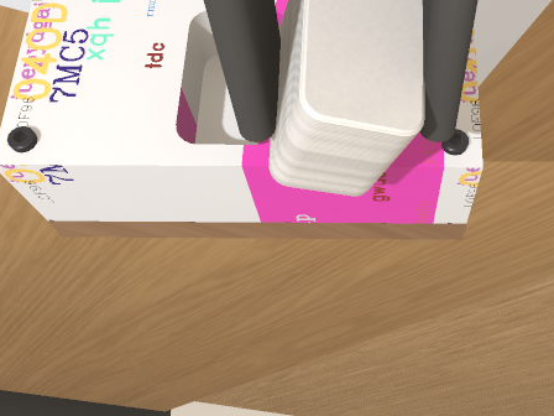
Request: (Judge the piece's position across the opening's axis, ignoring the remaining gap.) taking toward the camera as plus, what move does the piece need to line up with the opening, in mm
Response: -22.1 mm
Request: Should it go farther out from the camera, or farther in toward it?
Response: Farther out from the camera, 22.1 mm.
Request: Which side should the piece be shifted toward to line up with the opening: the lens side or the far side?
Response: the far side
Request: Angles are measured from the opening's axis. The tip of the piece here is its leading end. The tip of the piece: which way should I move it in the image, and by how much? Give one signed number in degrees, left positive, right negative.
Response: -16°
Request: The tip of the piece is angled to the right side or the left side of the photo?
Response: It is angled to the left side.
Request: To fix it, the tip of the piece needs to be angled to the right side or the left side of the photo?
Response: It needs to be angled to the right side.
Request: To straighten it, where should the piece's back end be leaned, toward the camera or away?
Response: It should be leaned away from the camera.
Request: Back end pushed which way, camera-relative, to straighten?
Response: Away from the camera.
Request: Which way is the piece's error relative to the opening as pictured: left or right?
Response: Right
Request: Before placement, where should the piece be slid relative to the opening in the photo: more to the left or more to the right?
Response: It should be slid more to the left.
